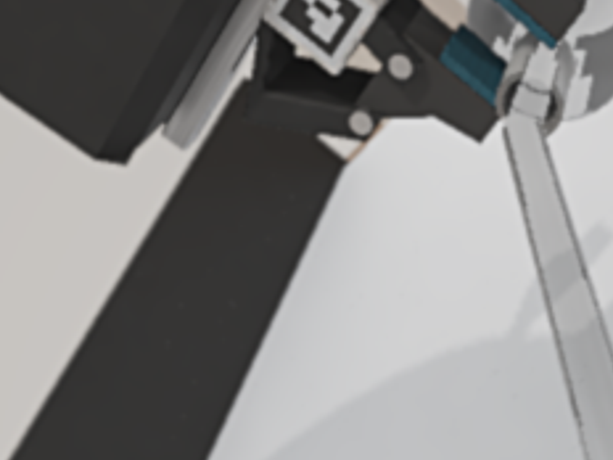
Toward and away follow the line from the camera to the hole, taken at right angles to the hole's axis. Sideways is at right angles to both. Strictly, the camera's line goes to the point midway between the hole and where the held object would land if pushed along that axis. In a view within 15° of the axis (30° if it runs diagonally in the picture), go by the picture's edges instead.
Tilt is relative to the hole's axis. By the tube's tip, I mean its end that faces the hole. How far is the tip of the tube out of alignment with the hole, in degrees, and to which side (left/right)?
13 degrees, left

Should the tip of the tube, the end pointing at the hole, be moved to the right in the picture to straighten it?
Yes

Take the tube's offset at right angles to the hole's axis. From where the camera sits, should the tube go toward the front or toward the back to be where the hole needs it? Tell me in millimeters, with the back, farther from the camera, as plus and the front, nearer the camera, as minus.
-1.0 mm

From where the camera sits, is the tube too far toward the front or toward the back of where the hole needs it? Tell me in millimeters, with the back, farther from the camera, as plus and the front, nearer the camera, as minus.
+1.0 mm
